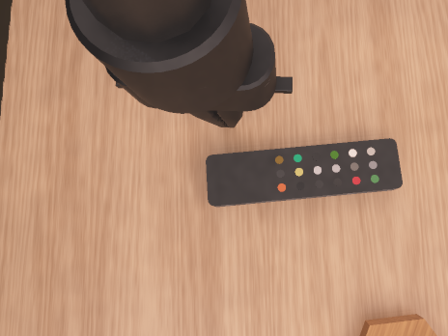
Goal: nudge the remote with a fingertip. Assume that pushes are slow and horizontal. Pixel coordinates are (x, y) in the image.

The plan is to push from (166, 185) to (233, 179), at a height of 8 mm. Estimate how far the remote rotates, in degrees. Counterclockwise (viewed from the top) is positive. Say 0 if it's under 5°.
0
